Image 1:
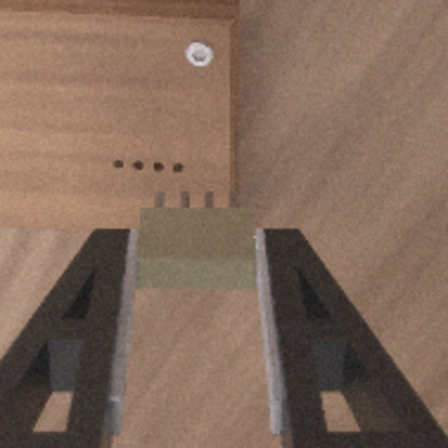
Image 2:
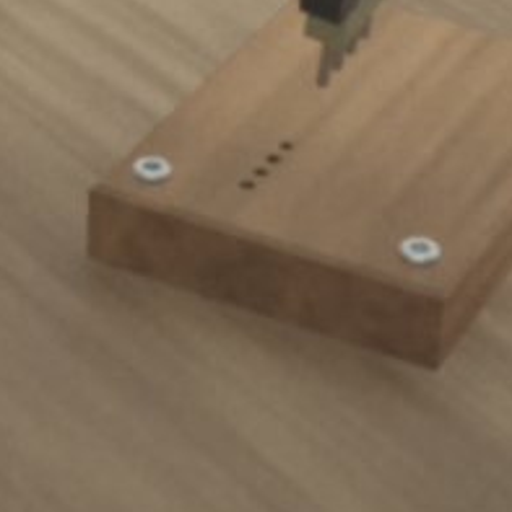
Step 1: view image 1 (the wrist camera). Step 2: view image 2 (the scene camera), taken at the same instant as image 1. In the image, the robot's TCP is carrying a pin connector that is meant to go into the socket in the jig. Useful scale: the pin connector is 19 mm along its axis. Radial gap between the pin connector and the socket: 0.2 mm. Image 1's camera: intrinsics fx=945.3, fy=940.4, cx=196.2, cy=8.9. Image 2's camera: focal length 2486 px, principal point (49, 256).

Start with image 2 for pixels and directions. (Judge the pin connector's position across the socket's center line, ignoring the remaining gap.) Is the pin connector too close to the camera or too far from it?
Too close
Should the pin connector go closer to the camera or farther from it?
Farther
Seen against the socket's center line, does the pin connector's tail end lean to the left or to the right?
Right
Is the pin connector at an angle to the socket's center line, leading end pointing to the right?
No
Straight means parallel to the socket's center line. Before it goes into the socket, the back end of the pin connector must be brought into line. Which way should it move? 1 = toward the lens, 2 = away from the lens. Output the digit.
2
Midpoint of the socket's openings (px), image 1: (148, 166)
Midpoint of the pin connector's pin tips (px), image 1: (196, 194)
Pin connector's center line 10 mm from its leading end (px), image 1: (196, 233)
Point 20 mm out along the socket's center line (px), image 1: (127, 243)
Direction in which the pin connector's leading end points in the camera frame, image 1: [0.00, -0.33, 0.94]
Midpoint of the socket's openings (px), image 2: (266, 164)
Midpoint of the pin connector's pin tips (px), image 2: (342, 59)
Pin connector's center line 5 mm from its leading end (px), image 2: (349, 23)
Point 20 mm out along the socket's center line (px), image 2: (277, 16)
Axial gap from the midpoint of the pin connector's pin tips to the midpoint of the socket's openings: 23.5 mm
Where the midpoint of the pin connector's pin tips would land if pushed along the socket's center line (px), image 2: (326, 239)
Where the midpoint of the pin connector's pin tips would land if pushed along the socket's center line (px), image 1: (212, 107)
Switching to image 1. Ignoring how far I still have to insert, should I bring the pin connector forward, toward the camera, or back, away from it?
I should bring it back.
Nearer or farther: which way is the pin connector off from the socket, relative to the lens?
Nearer
